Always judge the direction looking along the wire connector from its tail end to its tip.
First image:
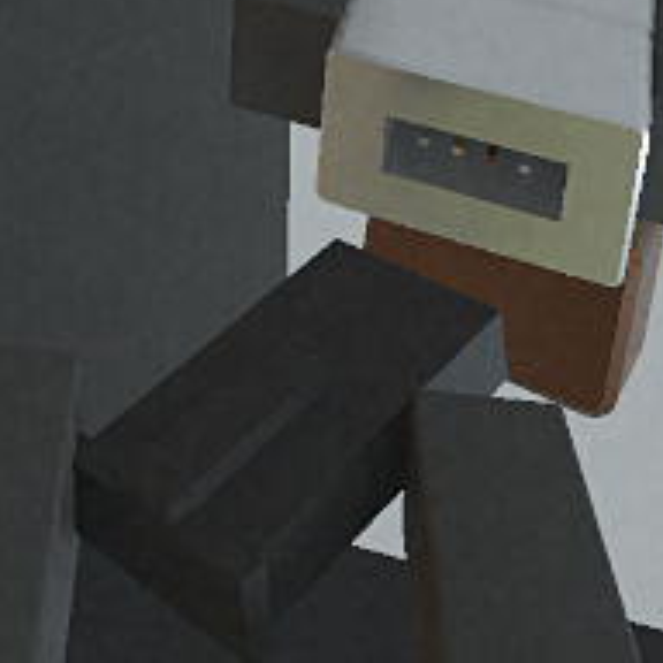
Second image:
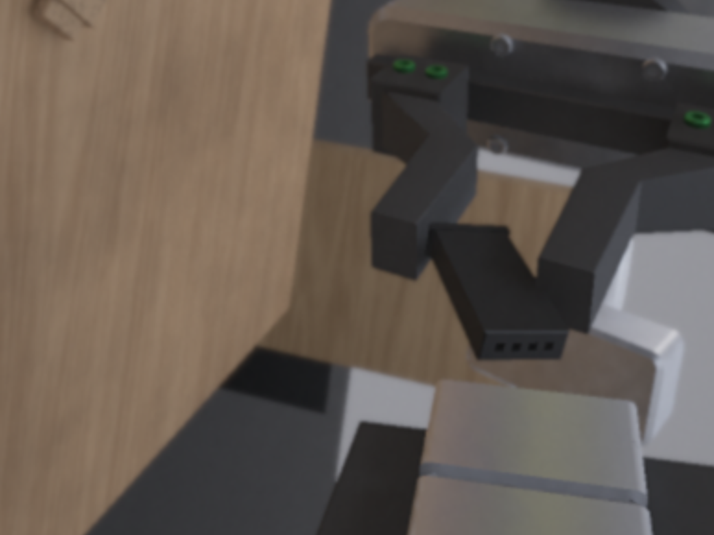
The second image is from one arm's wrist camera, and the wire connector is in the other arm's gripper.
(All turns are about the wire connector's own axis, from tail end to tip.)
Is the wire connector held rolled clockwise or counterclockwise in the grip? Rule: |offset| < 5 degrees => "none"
Counterclockwise
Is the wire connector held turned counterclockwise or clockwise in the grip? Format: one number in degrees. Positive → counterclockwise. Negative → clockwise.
+10
